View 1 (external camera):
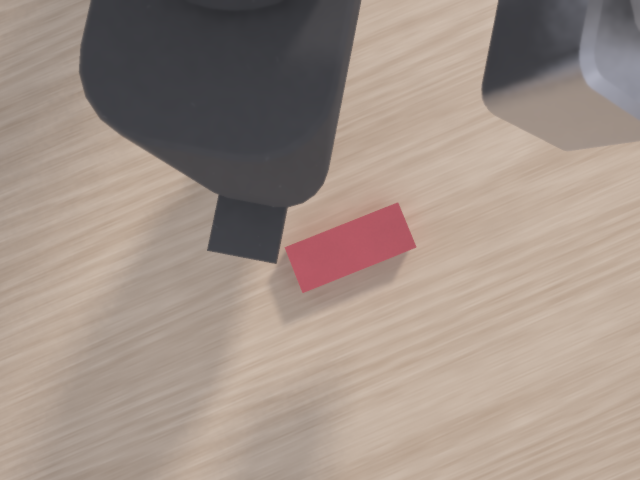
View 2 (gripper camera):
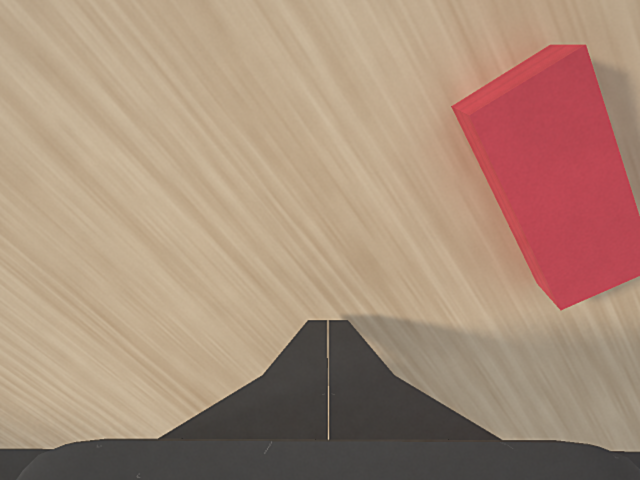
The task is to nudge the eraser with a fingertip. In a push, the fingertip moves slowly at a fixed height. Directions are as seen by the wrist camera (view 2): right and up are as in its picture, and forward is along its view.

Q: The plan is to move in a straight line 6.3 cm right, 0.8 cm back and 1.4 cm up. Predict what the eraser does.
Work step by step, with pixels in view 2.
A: The push goes from (327, 325) to (585, 274).
In view 2, it goes mostly right.
The center of mass is at (556, 189).
The push's line passes below the center of mass.
Pushing right, below the center of mass, turns it counterclockwise.
Answer: It slides, and turns counterclockwise by about 25° (seen from above).

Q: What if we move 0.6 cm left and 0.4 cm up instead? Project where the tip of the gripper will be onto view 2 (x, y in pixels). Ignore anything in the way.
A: (306, 309)

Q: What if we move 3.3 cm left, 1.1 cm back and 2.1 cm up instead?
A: (189, 246)
